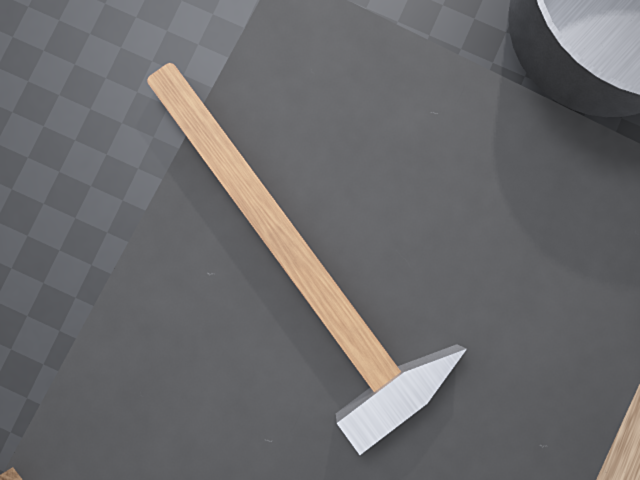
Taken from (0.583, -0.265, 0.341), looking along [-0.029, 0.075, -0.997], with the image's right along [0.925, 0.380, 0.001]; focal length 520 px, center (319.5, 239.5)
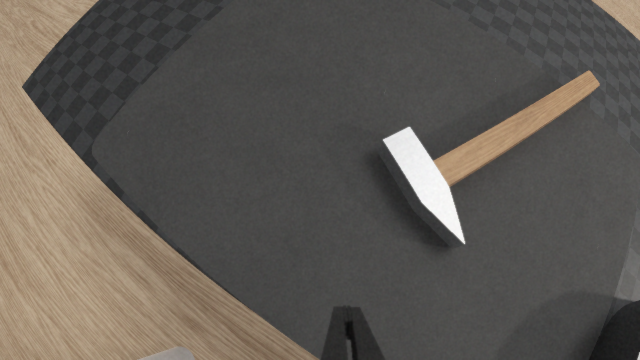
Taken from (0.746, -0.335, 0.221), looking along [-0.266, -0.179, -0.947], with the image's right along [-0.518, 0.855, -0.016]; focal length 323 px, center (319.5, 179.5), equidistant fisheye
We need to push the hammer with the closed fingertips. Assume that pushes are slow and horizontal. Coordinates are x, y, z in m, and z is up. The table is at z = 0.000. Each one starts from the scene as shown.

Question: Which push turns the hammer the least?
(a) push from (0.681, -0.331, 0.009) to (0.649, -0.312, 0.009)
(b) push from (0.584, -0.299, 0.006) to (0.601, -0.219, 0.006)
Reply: (a)

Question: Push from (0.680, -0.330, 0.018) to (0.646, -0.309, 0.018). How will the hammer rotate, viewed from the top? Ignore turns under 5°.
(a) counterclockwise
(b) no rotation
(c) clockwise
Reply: b

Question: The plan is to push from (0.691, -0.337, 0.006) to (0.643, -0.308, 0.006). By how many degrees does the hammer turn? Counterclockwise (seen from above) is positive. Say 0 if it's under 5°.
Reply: 0
